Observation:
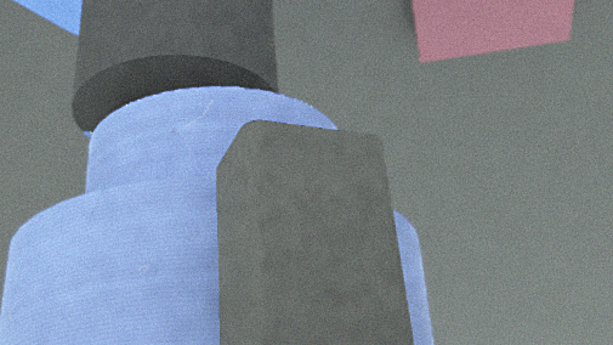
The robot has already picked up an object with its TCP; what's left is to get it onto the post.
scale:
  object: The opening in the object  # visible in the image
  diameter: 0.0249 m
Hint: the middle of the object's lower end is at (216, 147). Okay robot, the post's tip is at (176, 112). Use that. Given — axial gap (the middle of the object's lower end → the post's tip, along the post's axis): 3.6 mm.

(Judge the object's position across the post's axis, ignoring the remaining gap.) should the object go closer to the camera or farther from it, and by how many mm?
closer to the camera, 1.5 mm

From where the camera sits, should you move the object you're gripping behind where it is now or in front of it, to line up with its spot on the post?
In front

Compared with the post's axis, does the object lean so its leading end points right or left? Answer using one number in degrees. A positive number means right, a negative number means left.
+1

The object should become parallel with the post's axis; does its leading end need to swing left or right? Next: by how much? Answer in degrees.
1 degree left

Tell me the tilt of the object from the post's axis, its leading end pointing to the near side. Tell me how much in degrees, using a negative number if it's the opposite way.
+2

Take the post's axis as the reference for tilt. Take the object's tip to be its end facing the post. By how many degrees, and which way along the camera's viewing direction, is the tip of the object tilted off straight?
2° toward the camera

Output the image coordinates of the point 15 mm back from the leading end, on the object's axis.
(216, 283)

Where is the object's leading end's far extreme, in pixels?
(214, 197)

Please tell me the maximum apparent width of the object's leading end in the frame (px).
250

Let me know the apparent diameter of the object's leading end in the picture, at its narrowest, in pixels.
112

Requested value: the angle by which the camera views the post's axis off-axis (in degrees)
59

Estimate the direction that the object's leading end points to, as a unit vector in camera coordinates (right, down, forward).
[-0.03, -0.81, 0.59]

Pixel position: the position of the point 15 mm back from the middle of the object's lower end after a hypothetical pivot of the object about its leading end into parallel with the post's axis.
(218, 281)

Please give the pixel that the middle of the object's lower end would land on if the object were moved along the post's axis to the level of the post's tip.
(215, 119)
